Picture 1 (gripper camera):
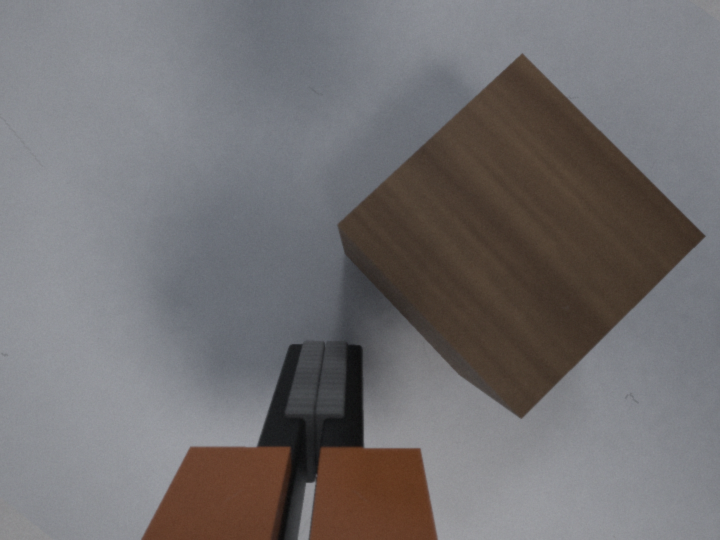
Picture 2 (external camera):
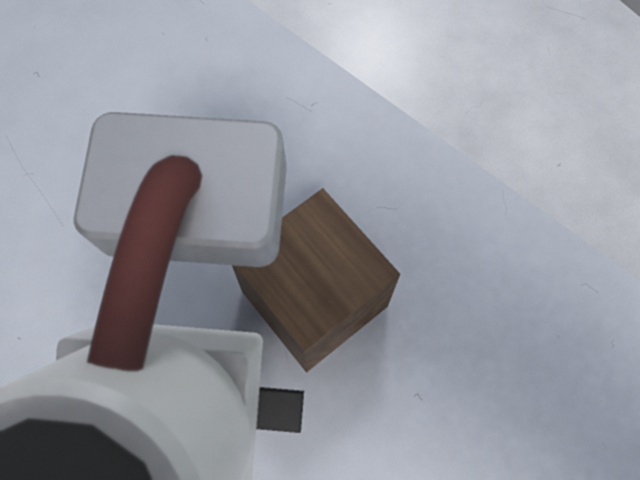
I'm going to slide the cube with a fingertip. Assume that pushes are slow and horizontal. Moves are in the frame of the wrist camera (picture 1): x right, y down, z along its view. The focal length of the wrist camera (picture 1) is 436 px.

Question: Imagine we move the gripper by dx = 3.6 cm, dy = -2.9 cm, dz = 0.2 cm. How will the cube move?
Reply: It slides along with almost no turn.

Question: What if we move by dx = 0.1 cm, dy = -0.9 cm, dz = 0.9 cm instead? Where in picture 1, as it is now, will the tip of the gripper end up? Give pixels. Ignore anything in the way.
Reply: (331, 336)

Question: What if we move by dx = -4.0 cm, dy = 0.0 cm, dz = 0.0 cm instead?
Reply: (202, 369)

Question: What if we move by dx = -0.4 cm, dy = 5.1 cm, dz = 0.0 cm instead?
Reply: (313, 527)

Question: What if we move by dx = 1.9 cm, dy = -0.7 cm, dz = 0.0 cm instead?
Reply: (385, 349)

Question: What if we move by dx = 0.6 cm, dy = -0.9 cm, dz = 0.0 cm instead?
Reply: (343, 342)
